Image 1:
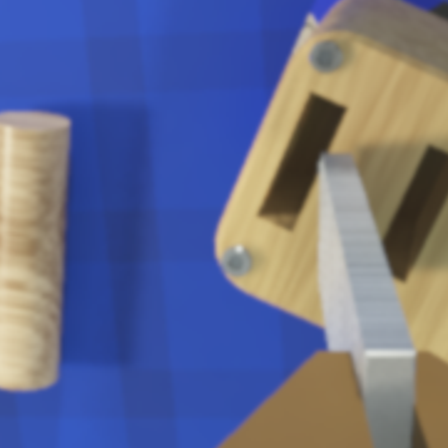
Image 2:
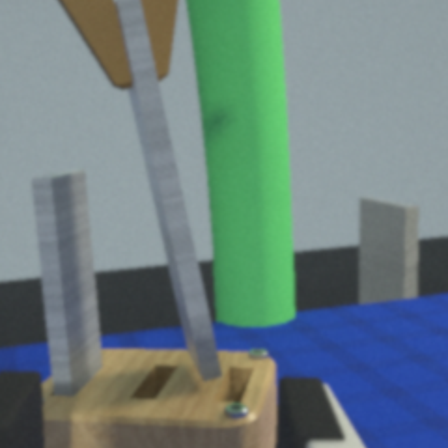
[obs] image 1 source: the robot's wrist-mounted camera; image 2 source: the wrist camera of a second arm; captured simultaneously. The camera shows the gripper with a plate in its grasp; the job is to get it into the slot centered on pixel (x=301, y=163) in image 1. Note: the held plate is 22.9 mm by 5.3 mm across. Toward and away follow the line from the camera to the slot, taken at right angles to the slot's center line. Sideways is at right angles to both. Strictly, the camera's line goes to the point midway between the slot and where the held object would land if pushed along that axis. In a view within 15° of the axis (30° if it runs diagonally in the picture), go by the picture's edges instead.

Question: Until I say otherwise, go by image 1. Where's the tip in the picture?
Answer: (334,217)
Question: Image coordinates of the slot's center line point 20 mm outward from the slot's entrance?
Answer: (285,192)
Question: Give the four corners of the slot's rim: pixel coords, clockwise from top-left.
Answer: (310,90), (348,107), (292,232), (255,216)
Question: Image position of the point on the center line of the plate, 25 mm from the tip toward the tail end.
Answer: (343,259)
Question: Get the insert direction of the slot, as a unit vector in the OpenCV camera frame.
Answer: [0.16, -0.31, 0.94]
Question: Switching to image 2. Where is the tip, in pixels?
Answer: (204,364)
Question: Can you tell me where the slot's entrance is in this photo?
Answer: (234,383)
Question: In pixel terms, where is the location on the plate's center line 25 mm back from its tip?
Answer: (185,279)
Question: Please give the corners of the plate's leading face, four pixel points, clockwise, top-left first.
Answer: (188,353), (205,348), (222,377), (203,382)
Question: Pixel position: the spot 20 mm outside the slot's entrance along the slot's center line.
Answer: (231,311)
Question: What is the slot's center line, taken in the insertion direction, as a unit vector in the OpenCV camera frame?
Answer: [0.05, 0.97, 0.23]
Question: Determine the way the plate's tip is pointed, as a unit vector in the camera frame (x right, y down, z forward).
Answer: [0.21, 0.94, 0.27]
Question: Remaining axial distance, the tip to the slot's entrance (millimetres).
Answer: 3 mm
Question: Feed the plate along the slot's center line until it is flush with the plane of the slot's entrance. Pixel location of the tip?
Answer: (205,375)
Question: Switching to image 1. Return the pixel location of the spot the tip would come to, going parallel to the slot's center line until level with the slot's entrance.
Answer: (336,212)
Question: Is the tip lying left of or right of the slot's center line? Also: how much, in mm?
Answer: 9 mm right
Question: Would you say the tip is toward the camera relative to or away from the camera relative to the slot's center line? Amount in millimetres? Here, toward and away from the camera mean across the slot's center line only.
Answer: 5 mm away
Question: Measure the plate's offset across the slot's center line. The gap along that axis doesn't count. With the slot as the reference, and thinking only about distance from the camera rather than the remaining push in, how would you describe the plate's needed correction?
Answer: Closer to the camera
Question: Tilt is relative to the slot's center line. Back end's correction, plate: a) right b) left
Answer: b
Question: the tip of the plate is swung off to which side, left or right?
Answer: left
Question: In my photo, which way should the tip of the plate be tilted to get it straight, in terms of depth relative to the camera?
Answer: Toward the camera
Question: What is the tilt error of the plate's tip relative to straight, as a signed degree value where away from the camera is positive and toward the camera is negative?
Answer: +5°
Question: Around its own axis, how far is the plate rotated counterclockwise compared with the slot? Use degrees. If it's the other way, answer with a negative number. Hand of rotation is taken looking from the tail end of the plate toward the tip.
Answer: 23
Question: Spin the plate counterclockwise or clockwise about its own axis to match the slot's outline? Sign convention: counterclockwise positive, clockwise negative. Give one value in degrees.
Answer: -23
